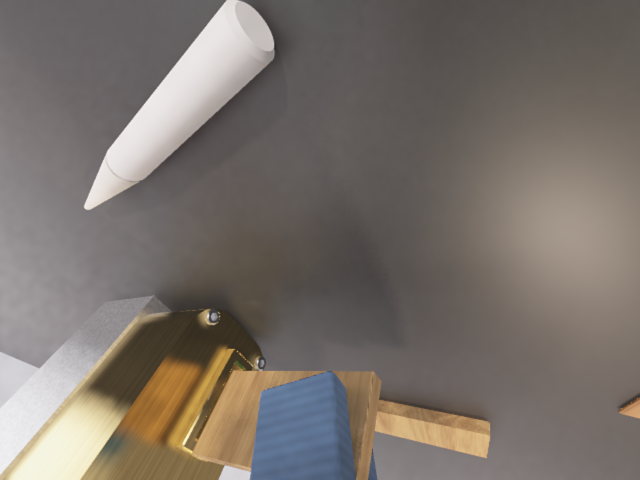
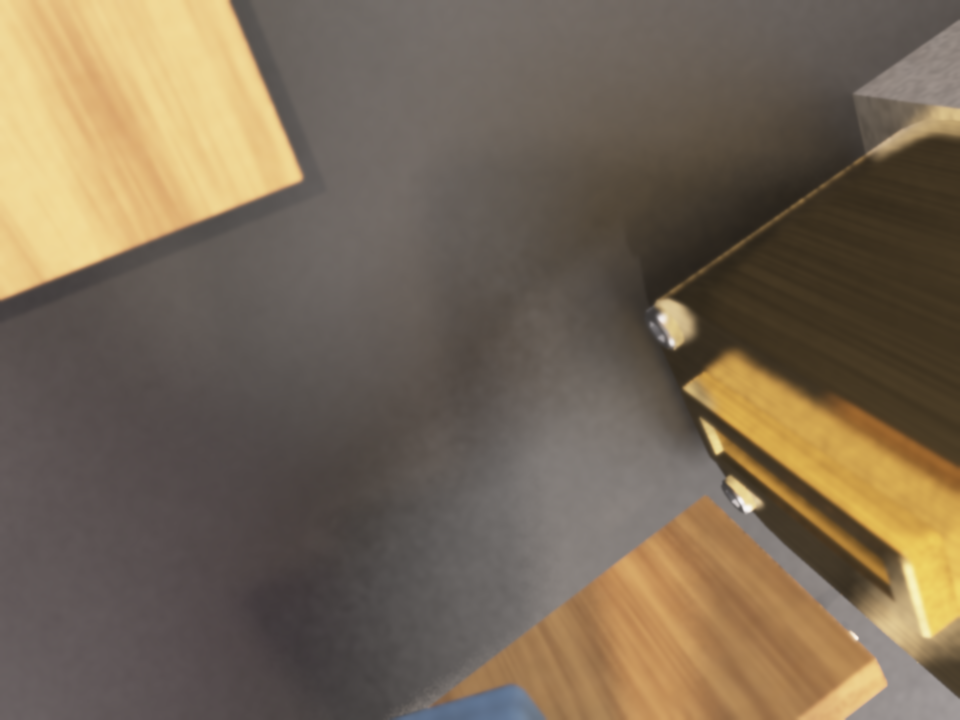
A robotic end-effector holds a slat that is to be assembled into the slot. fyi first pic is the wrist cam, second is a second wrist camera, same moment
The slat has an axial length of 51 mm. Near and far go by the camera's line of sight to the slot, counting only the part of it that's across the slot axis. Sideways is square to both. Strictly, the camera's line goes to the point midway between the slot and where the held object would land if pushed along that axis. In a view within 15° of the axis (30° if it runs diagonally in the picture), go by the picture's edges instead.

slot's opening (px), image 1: (223, 401)
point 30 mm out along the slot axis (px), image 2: (537, 681)
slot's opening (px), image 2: (785, 498)
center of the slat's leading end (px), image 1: (218, 411)
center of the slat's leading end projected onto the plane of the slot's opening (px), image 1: (208, 409)
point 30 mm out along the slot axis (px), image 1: (296, 412)
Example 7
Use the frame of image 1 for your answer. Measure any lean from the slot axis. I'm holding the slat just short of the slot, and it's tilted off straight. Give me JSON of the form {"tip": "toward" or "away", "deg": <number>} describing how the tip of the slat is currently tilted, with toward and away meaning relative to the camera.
{"tip": "away", "deg": 3}
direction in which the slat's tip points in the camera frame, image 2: [0.80, -0.60, 0.02]
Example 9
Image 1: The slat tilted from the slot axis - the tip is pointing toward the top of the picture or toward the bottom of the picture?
down
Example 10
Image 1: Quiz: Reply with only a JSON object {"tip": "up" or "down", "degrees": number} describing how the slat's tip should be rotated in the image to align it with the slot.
{"tip": "up", "degrees": 2}
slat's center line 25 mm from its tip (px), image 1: (280, 418)
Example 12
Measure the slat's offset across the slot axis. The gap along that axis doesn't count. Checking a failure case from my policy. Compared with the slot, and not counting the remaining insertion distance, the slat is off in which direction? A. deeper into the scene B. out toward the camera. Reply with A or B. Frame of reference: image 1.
B
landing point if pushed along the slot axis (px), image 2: (826, 548)
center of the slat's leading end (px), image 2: (786, 577)
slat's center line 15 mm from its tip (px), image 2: (662, 673)
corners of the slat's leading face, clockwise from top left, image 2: (706, 494), (876, 658), (889, 684), (720, 518)
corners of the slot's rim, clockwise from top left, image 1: (236, 363), (244, 370), (207, 445), (197, 438)
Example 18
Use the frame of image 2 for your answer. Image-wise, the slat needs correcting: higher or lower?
Higher
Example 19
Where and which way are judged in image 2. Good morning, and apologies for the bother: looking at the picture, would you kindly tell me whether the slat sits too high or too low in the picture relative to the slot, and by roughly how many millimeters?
Too low, by 5.7 mm
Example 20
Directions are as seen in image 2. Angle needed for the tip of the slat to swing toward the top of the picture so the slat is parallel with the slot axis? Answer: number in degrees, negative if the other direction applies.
-1
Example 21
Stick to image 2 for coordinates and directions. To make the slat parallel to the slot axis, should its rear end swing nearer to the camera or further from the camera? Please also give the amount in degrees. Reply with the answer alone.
4° nearer
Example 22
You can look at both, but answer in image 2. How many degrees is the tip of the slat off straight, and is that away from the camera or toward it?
4°, toward the camera
